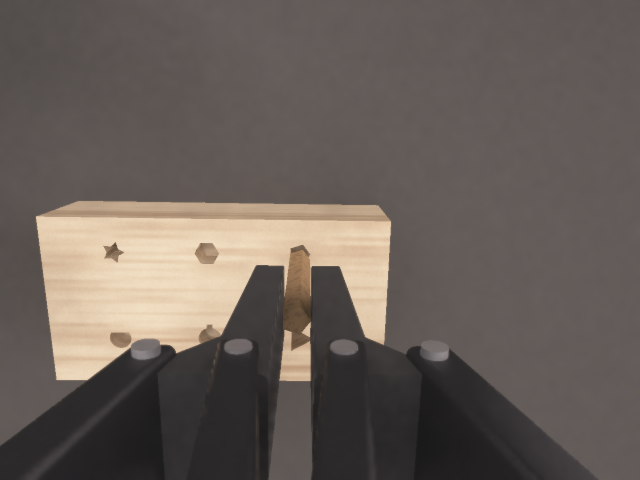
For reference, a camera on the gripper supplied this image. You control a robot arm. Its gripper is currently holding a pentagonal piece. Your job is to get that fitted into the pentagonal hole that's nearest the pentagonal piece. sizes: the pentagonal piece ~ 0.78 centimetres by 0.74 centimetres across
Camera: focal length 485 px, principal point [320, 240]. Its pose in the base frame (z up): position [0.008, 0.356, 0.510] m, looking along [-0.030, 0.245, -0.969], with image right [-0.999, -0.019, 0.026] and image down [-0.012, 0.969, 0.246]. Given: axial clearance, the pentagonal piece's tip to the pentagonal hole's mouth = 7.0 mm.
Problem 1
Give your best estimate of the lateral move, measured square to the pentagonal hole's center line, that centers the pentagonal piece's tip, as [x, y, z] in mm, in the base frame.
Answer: [0.0, 0.0, 0.0]

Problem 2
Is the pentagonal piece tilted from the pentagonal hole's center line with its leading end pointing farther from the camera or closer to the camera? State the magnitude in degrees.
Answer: 0°

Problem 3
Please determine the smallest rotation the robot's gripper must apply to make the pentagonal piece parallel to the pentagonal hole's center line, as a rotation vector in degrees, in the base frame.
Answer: [0, 0, 0]

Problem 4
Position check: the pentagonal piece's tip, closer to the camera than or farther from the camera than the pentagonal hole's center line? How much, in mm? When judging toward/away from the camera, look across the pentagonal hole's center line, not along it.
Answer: 0 mm

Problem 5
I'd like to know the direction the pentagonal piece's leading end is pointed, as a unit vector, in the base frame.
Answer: [0.00, 0.00, -1.00]

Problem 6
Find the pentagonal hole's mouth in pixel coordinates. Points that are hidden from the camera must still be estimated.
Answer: [299, 254]

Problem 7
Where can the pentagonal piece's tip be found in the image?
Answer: [299, 259]

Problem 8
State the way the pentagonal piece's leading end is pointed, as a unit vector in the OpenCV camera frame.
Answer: [-0.02, -0.25, 0.97]

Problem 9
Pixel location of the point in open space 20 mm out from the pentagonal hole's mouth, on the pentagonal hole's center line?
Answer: [298, 270]

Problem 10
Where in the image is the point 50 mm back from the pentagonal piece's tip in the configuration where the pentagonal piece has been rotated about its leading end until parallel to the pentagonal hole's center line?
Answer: [296, 311]

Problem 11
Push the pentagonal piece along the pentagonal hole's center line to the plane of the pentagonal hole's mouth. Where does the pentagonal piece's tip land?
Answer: [299, 254]
